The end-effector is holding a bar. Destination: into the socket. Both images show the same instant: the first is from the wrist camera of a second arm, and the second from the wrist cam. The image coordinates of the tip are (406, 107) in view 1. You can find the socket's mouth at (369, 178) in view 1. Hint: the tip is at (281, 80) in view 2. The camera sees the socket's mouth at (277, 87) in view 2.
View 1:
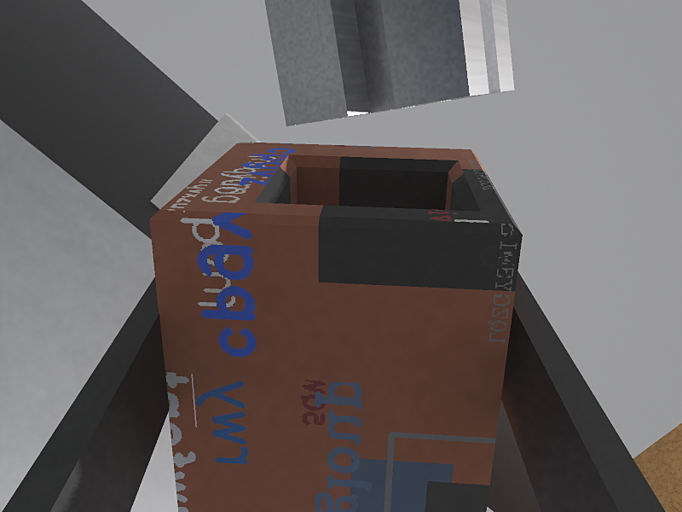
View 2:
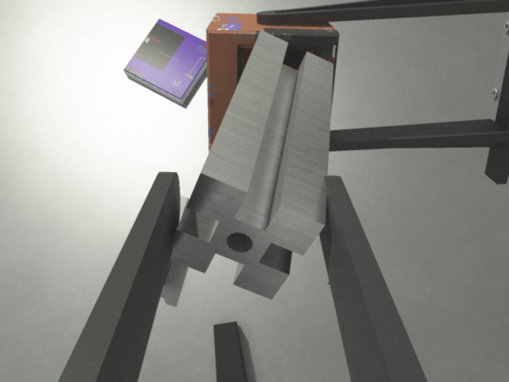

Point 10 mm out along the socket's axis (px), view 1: (371, 122)
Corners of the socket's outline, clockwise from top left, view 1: (296, 157), (449, 162), (465, 206), (269, 199)
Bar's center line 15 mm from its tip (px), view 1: (394, 14)
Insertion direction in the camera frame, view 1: [-0.02, 0.93, 0.37]
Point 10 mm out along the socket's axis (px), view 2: (278, 93)
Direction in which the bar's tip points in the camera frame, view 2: [0.15, -0.60, 0.78]
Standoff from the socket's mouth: 12.7 mm
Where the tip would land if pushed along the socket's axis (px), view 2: (279, 73)
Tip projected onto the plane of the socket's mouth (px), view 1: (402, 180)

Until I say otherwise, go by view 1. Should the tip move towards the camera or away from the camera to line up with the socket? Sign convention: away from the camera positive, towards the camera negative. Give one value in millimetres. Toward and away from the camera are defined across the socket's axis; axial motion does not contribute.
0.5

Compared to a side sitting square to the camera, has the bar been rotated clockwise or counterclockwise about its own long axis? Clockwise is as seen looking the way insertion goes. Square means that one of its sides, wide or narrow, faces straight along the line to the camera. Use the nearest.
Clockwise

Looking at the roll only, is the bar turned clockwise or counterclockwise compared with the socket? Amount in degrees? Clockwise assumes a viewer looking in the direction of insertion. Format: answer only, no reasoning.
Clockwise, 22°

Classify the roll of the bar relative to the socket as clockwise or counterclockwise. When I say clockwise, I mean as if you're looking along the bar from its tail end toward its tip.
Clockwise

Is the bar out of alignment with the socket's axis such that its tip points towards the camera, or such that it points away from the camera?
Towards

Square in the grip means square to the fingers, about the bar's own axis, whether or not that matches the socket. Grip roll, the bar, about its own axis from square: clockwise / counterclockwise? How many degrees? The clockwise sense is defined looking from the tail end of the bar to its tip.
Clockwise, 21°

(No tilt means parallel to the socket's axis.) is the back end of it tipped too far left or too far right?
left

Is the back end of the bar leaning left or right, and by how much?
Left, 11°
